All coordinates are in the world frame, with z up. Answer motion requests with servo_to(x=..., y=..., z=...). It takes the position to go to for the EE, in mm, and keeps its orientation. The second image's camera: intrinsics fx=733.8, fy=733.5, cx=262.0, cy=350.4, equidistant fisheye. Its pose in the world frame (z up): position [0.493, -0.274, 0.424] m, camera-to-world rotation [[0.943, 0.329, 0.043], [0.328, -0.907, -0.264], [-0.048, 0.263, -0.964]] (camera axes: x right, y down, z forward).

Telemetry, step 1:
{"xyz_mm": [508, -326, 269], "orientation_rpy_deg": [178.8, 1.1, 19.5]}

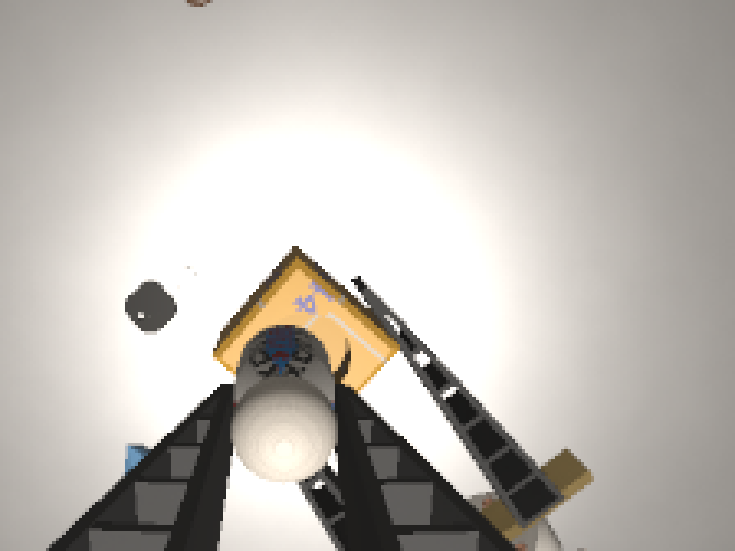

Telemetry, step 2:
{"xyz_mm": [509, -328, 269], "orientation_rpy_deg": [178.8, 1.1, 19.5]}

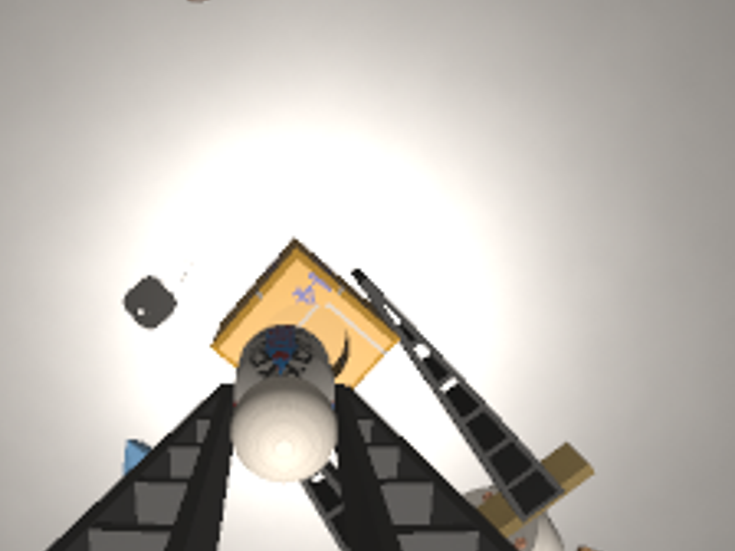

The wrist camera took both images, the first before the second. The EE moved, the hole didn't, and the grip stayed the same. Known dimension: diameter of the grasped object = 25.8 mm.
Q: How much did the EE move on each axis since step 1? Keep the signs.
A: [1, -2, 0]
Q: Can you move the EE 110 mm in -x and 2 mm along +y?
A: servo_to(x=399, y=-326, z=269)
